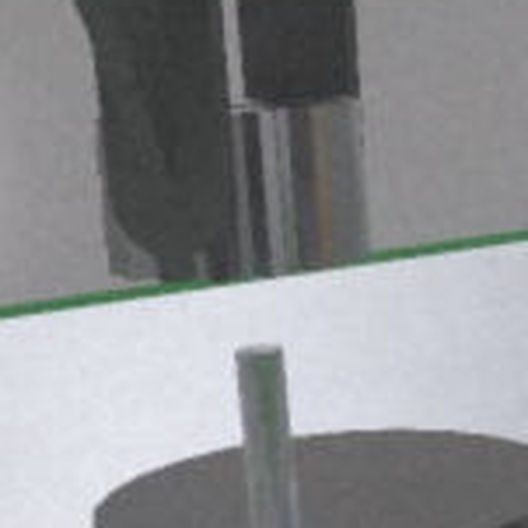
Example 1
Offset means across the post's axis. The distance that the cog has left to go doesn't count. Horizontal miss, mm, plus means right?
-1 mm

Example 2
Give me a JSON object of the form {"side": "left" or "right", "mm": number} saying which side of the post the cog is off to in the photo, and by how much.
{"side": "left", "mm": 1}
